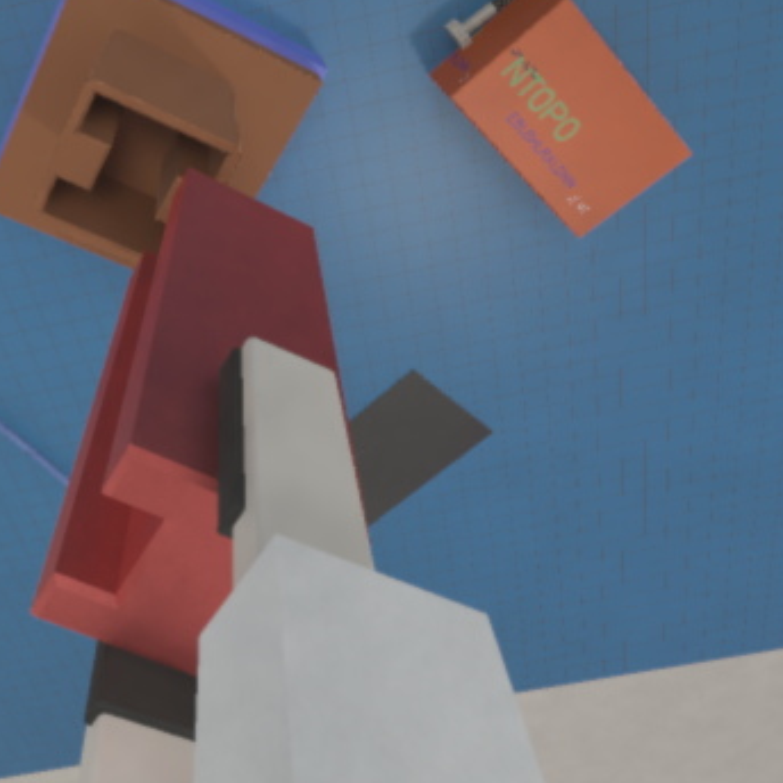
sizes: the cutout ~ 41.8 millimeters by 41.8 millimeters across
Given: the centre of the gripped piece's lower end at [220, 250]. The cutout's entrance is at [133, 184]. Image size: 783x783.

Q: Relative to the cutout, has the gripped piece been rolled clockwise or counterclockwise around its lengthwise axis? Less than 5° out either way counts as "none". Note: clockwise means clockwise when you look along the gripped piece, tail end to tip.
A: none
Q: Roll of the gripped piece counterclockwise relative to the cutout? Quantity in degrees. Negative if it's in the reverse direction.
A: 0
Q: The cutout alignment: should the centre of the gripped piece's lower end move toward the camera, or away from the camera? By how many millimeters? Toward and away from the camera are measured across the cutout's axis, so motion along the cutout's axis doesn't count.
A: 13.2 mm toward
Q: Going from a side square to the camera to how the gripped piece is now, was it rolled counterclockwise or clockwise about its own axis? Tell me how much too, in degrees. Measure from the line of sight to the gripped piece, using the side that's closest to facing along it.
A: 23° clockwise
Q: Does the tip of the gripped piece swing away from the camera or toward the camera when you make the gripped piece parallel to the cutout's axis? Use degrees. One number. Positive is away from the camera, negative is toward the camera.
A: -1
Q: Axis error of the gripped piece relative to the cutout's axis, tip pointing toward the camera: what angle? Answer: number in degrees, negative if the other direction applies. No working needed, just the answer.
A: -1
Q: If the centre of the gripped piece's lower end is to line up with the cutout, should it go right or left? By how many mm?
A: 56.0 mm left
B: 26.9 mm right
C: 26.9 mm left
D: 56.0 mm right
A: C
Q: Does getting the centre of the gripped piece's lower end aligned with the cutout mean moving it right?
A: No
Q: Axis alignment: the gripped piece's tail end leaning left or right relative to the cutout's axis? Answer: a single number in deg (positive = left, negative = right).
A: 3
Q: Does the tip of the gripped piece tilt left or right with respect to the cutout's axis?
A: Right
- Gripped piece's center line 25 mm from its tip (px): [216, 296]
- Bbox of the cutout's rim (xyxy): [45, 97, 221, 263]
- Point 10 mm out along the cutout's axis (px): [129, 199]
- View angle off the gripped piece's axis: 28°
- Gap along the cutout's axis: 12.0 mm
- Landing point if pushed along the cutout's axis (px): [219, 230]
